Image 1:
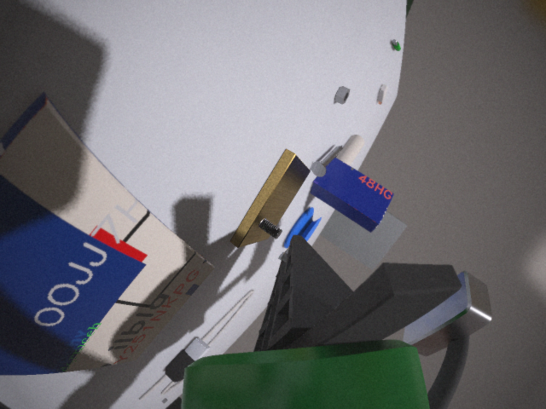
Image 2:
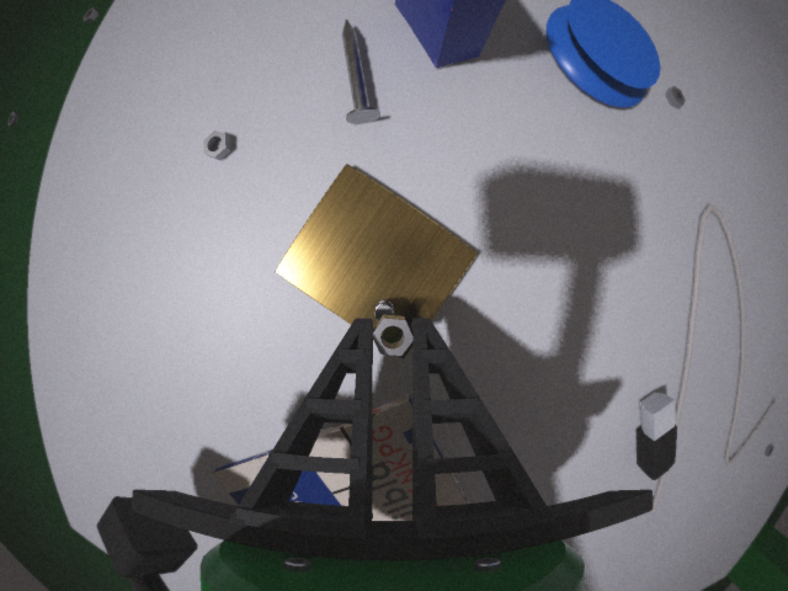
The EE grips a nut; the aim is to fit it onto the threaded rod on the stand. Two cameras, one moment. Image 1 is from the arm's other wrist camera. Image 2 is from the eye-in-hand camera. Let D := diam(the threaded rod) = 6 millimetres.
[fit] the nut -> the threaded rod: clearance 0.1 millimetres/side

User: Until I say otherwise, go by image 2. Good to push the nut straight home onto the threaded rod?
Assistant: No. Shift the nut 0.0021 m left and 0.0034 m toward the top of the picture. Then slide it straight on.
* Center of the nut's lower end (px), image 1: (287, 250)
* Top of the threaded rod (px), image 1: (279, 234)
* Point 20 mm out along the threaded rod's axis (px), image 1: (311, 257)
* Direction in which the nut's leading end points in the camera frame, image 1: [-0.77, -0.57, 0.29]
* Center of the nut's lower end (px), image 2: (391, 332)
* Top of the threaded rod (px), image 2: (384, 314)
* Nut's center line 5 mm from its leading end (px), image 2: (392, 337)
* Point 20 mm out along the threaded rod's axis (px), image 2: (383, 330)
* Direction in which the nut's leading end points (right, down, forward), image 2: [-0.04, -0.14, 0.99]
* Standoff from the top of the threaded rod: 0.0082 m
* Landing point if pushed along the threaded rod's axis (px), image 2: (391, 326)
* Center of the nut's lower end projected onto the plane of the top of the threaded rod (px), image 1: (274, 240)
